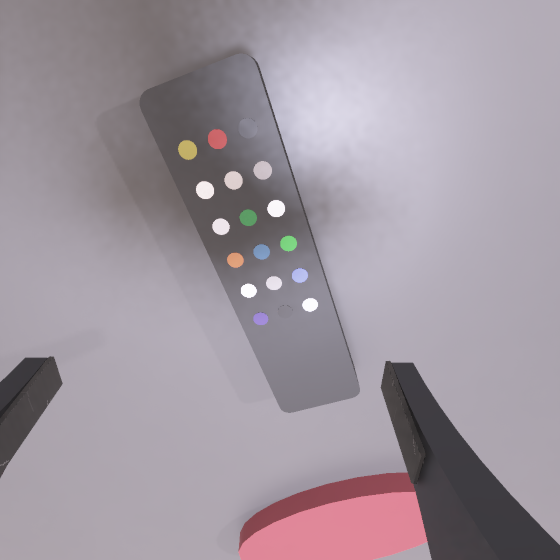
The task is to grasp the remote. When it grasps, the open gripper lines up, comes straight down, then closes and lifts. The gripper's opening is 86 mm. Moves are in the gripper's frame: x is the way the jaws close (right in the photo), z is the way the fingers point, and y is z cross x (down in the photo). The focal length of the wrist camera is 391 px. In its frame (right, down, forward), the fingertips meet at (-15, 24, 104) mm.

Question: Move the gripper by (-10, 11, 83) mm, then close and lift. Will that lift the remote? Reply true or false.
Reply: false
